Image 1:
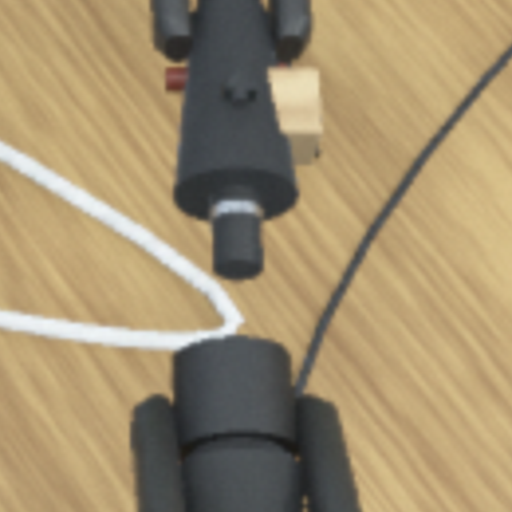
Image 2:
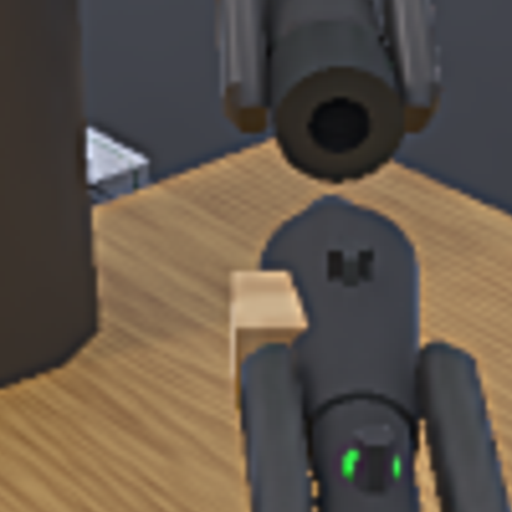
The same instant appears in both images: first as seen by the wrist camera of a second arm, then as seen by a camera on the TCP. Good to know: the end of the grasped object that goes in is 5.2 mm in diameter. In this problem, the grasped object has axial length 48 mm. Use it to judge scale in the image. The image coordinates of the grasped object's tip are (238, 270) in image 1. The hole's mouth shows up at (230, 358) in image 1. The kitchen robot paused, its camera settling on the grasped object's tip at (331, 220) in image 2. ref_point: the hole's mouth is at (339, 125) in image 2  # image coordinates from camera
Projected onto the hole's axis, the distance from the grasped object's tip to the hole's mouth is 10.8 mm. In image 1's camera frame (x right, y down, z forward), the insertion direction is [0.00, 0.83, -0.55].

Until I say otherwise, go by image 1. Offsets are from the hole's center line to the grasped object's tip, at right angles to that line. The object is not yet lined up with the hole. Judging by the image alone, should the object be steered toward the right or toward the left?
Toward the left
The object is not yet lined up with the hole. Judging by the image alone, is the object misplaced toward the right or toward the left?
Toward the right
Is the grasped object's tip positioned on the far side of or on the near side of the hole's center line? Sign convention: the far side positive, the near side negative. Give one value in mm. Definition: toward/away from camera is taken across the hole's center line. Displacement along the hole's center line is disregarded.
3.4
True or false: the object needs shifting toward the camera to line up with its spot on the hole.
True
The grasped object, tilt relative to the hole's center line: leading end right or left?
left
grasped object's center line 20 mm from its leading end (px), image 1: (232, 100)
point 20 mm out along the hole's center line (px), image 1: (217, 175)
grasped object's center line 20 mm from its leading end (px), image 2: (349, 356)
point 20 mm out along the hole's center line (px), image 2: (367, 245)
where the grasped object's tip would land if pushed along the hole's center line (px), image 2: (318, 157)
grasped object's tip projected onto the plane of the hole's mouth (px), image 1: (245, 371)
